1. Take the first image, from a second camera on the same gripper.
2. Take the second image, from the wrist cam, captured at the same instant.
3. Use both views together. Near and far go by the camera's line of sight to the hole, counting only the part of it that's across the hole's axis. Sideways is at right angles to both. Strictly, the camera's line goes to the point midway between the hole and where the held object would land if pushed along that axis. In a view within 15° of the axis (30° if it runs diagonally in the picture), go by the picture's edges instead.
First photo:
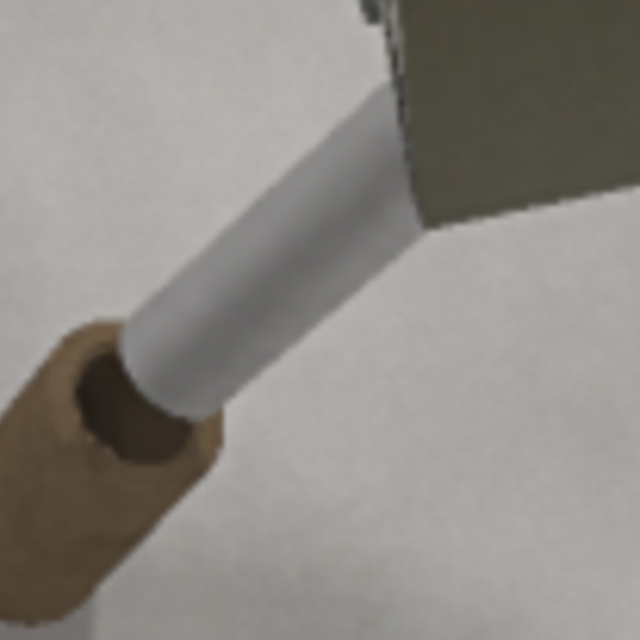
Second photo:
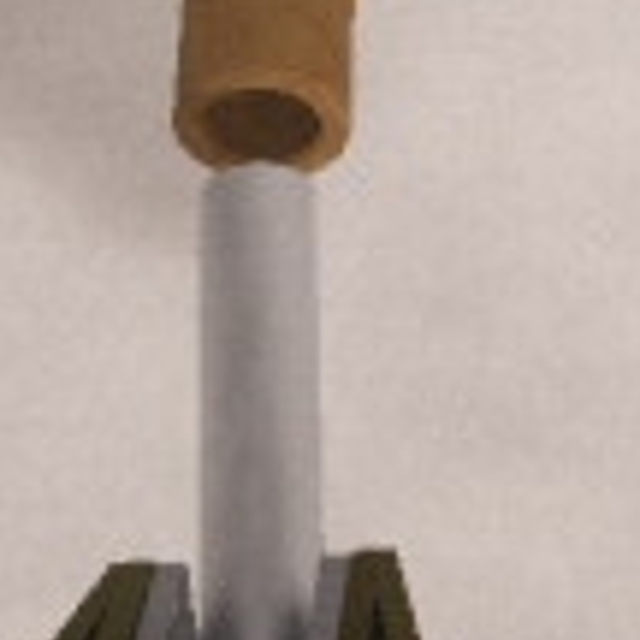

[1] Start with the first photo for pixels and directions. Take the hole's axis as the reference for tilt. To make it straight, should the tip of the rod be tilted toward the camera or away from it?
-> The tip should be tilted 8.3° away from the camera.
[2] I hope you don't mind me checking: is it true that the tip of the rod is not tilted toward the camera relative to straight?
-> No
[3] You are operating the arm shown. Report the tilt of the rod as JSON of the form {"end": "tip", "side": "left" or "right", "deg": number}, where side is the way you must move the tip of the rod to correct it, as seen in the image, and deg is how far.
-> {"end": "tip", "side": "right", "deg": 5.6}
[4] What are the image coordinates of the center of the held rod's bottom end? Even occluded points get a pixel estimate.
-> [174, 362]
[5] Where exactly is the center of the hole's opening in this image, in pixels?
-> [138, 402]
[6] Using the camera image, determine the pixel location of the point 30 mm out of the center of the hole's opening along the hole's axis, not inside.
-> [309, 205]
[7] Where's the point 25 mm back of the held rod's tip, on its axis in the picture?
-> [368, 191]
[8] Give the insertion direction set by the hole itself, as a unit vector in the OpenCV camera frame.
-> [-0.52, 0.41, 0.75]
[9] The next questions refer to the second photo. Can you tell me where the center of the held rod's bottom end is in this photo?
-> [258, 191]
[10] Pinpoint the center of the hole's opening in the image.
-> [261, 130]
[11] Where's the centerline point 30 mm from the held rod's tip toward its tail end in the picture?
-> [261, 521]
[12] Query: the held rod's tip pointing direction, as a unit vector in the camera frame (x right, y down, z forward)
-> [-0.06, -0.89, 0.46]
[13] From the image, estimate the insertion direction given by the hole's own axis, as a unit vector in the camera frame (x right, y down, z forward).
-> [-0.03, -0.80, 0.60]
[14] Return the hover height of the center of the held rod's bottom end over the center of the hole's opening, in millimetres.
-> 6.8 mm
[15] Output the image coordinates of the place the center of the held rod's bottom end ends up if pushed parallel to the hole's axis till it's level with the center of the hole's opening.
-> [261, 130]
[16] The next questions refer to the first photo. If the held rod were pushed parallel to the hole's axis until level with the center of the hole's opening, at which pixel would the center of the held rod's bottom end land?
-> [139, 403]
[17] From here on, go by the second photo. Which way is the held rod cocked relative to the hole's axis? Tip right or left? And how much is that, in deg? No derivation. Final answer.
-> Left, 3.3 degrees
